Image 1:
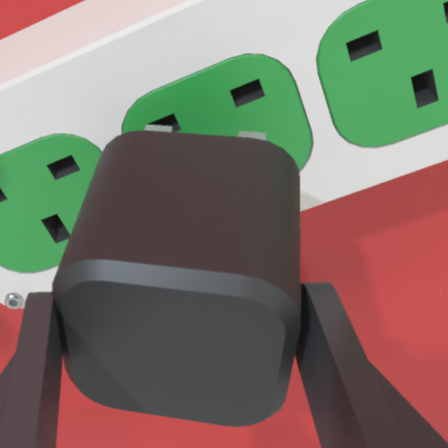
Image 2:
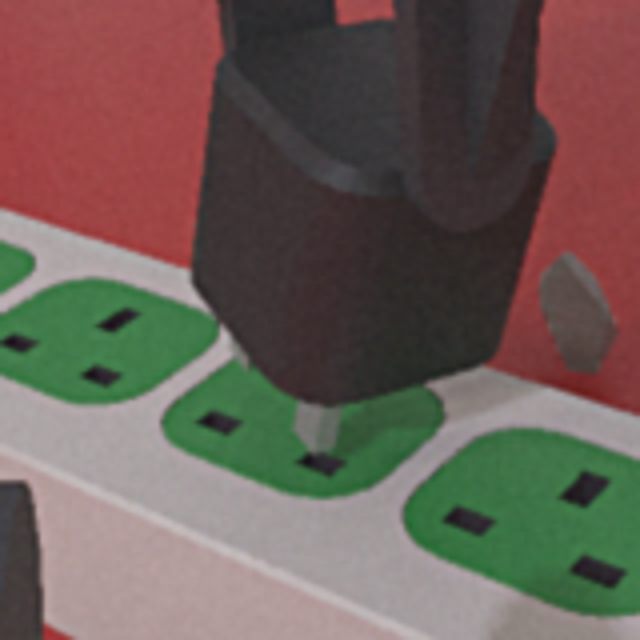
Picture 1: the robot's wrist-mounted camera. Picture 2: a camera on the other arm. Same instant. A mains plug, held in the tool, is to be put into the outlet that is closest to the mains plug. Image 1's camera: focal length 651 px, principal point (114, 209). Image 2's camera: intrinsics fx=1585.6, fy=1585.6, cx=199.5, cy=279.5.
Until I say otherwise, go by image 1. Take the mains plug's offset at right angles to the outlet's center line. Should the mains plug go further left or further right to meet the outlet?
right
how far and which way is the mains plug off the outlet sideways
4.9 mm left
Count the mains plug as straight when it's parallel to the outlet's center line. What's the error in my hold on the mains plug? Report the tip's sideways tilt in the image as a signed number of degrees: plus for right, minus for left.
13°
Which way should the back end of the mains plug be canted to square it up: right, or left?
It should be canted right.
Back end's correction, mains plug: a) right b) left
a
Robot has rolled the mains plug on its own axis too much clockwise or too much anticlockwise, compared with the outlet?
clockwise
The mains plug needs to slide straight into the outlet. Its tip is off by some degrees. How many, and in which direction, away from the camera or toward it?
3 degrees, toward the camera.
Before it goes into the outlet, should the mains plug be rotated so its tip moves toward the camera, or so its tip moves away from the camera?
It should be rotated so its tip moves away from the camera.
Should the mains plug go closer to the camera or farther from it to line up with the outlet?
Closer
